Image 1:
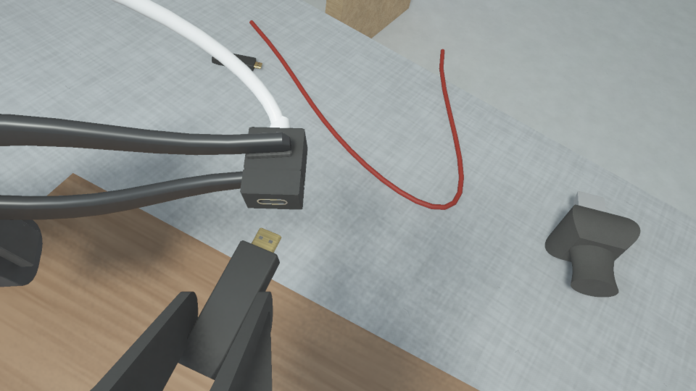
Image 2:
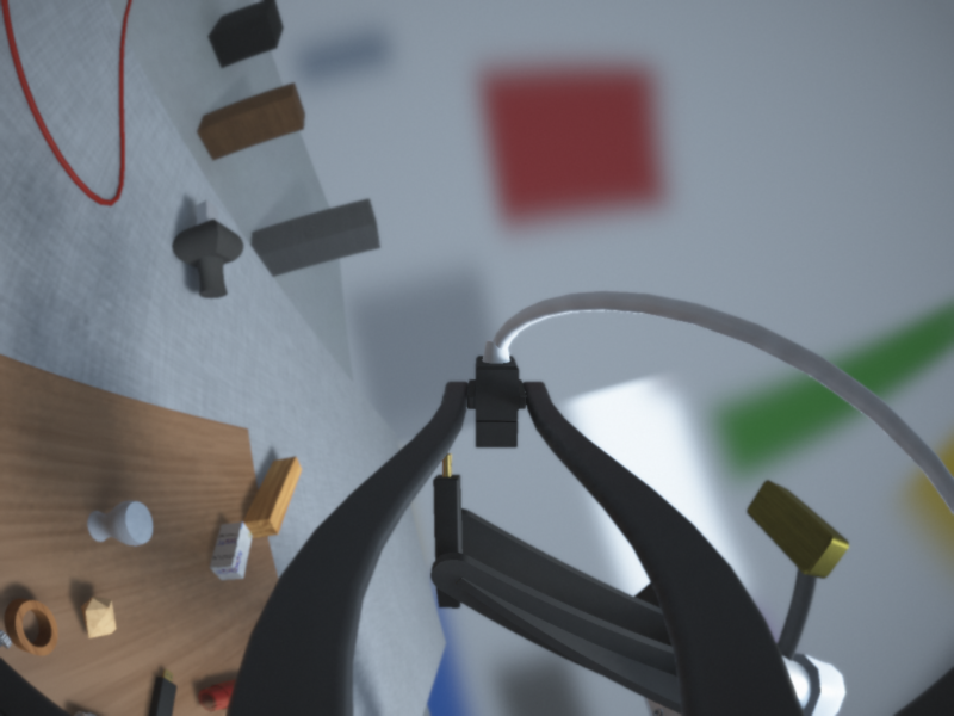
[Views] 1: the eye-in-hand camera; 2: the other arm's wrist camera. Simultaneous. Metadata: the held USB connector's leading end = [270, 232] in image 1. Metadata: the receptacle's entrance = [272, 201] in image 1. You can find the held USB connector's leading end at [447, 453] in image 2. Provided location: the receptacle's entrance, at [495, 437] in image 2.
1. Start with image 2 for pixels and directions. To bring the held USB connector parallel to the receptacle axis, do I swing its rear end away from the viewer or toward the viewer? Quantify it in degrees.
21° away
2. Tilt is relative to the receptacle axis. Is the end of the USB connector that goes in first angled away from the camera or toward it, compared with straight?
away
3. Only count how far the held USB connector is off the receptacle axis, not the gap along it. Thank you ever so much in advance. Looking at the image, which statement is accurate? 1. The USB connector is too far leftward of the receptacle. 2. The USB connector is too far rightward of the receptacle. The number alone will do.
1
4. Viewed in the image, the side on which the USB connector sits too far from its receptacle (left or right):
Left
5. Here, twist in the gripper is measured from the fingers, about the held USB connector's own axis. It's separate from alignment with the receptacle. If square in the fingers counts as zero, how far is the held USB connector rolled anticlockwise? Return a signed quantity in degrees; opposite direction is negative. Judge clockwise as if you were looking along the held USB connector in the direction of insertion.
0
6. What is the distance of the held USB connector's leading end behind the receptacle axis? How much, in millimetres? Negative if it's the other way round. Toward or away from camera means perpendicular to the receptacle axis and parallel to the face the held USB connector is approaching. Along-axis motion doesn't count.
-1.7
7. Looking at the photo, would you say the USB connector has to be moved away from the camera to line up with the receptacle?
Yes
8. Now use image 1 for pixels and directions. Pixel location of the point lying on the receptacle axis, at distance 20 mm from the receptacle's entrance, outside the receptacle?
[265, 263]
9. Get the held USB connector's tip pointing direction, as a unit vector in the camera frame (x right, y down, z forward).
[0.39, -0.83, 0.41]
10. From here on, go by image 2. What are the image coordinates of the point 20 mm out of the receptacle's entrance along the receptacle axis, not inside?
[494, 494]
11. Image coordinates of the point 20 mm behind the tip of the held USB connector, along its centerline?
[448, 517]
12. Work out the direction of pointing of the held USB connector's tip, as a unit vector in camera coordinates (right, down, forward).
[-0.02, -0.98, 0.18]
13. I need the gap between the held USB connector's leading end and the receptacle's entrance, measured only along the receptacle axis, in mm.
4.7
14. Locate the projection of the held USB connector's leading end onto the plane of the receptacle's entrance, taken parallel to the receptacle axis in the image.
[446, 439]
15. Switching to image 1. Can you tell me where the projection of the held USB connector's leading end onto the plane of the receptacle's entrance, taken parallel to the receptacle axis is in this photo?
[272, 219]
